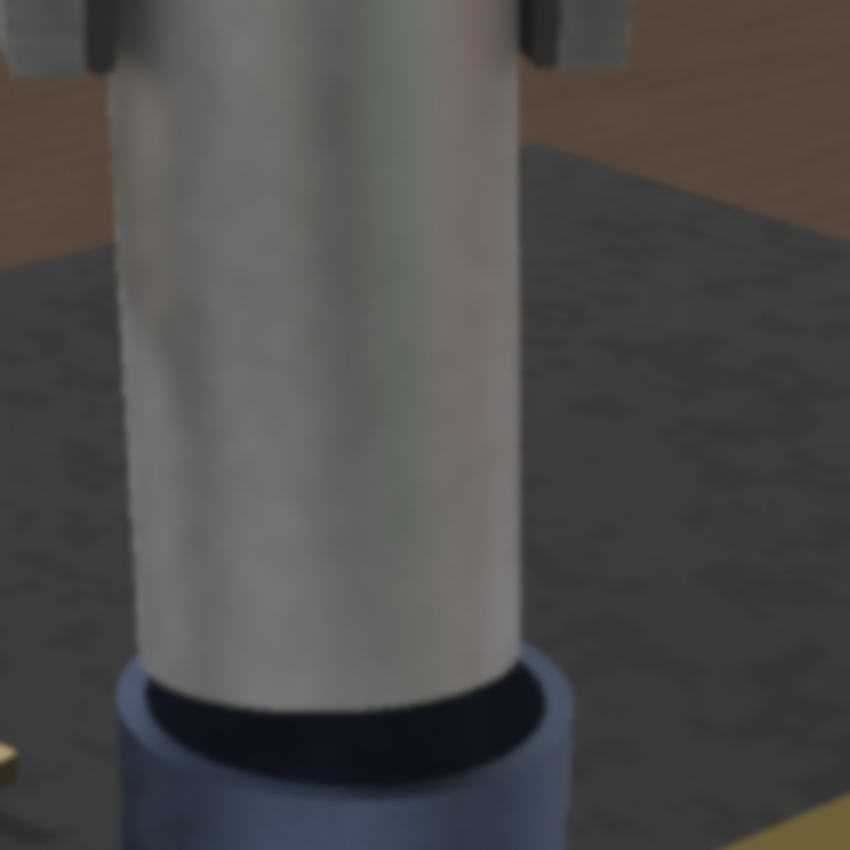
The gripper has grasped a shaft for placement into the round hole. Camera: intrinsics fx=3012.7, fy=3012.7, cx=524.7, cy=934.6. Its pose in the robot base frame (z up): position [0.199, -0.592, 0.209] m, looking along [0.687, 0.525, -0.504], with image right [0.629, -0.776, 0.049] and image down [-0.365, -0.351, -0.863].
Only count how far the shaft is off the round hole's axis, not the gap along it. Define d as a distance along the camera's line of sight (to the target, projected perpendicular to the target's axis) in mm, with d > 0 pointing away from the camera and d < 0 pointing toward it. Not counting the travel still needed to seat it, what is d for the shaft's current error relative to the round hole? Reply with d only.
1
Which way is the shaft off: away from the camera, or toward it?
away
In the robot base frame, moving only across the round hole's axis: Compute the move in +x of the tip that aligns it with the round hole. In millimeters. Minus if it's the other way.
0
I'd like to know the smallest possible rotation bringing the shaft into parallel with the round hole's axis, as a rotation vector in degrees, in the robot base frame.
[7, -4, 0]
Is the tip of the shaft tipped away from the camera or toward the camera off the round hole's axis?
toward
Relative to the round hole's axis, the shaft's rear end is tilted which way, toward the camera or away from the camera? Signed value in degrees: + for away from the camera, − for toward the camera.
+7
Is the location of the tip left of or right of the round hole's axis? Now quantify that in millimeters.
left, 1 mm
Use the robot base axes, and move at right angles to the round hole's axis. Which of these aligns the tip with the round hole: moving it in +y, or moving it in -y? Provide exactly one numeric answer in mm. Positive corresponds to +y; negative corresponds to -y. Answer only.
-2
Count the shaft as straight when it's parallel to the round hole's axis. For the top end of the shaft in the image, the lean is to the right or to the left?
left
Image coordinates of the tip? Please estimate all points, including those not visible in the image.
(330, 648)
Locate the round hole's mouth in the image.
(346, 694)
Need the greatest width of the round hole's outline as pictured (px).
402 px
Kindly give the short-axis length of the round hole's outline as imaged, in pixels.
175 px
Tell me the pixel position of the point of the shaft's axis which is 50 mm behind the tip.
(312, 32)
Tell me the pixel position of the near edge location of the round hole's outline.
(345, 787)
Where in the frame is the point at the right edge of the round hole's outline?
(547, 699)
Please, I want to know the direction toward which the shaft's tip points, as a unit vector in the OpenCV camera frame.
[0.00, 0.92, 0.40]
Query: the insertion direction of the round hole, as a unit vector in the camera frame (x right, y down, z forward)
[-0.05, 0.86, 0.50]
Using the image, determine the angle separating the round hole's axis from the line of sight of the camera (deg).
64 degrees
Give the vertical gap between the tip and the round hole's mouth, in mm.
4 mm
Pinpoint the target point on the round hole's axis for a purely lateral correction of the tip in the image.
(347, 654)
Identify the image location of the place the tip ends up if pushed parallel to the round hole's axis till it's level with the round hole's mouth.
(329, 688)
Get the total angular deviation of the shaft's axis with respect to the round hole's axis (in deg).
8 degrees
